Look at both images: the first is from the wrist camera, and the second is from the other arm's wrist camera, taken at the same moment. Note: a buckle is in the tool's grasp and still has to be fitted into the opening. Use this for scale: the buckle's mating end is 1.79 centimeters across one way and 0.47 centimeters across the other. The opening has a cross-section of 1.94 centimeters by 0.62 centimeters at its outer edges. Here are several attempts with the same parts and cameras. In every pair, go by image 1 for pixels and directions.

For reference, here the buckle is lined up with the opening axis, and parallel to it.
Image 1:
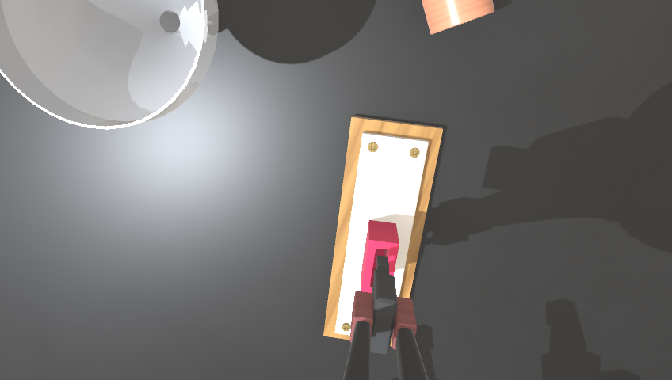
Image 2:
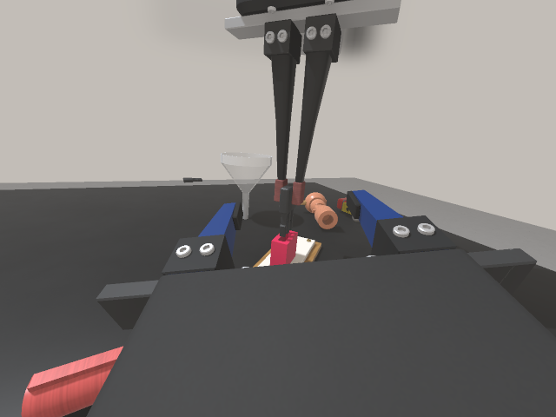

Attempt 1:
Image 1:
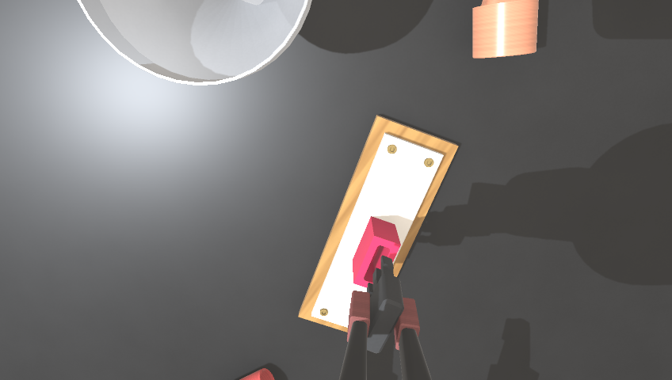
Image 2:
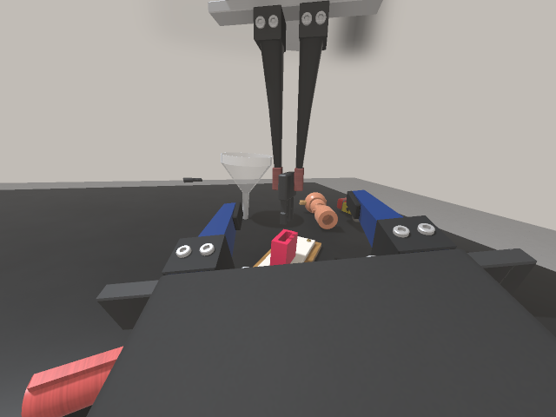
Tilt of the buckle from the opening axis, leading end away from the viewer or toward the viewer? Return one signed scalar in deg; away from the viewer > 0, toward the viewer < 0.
2

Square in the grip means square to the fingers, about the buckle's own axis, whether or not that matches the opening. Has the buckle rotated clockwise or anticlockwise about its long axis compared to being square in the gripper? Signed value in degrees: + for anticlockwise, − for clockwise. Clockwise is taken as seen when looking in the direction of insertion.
-16

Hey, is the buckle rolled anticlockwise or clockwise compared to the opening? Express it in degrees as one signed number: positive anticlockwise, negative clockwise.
-2

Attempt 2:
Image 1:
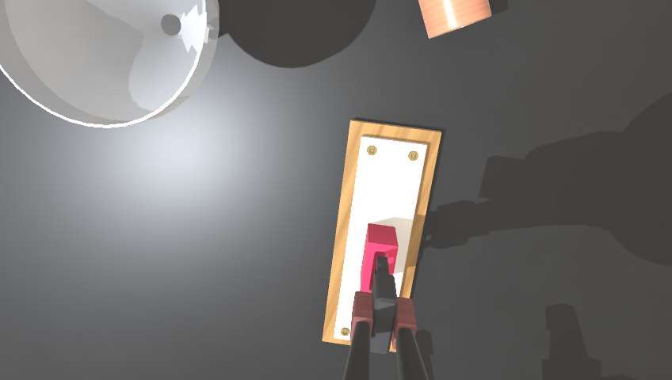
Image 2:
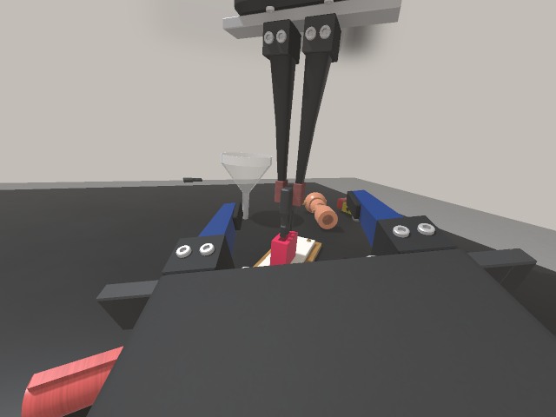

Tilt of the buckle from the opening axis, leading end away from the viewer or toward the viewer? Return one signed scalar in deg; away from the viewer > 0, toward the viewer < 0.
0

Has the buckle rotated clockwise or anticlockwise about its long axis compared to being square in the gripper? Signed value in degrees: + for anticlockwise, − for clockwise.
0

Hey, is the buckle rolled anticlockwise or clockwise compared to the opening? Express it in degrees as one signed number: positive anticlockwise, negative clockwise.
0

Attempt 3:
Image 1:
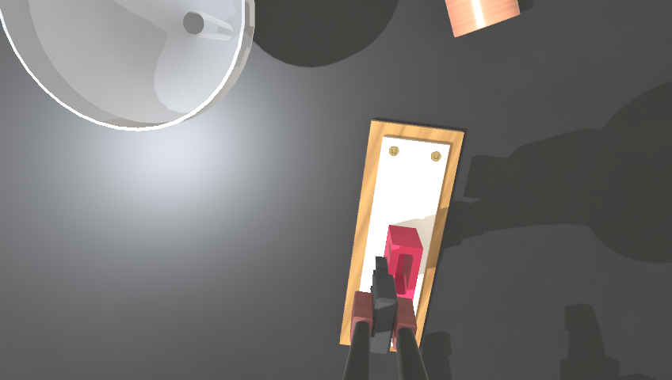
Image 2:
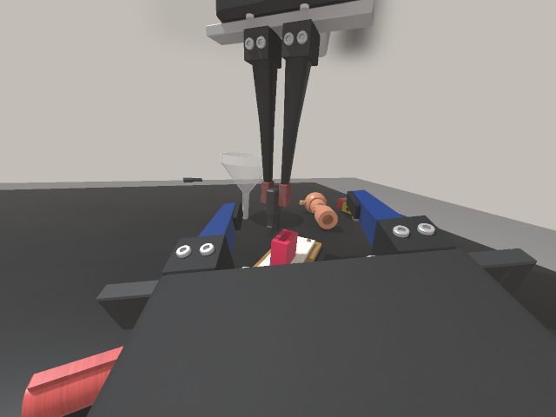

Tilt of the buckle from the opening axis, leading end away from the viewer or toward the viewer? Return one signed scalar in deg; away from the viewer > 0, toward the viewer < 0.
0

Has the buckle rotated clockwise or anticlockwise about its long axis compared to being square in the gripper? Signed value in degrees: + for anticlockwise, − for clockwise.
0

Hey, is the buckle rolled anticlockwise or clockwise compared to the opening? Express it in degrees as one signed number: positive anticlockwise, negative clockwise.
0
